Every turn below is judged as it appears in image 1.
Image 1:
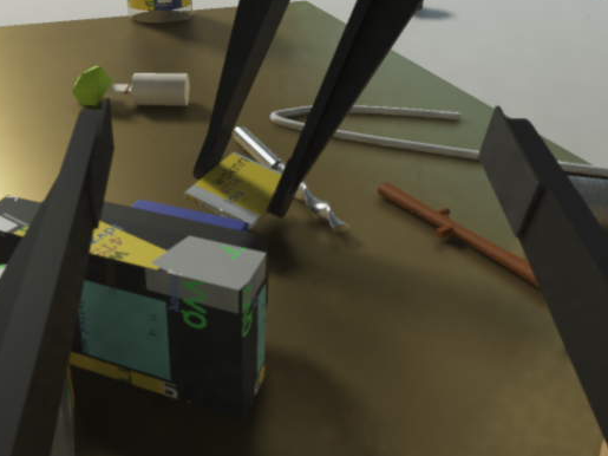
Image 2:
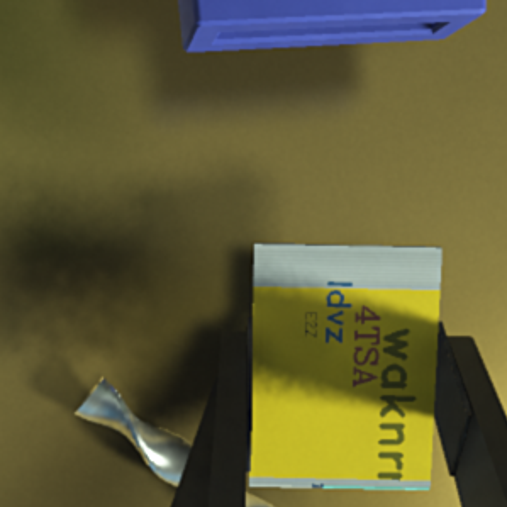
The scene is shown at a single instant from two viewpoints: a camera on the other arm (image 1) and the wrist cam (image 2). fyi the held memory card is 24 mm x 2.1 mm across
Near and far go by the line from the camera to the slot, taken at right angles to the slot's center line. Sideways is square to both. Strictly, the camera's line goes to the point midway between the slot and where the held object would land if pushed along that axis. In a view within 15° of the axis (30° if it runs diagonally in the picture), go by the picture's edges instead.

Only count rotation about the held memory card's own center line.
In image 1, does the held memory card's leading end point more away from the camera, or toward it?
Toward
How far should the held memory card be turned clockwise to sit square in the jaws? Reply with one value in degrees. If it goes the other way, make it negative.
0
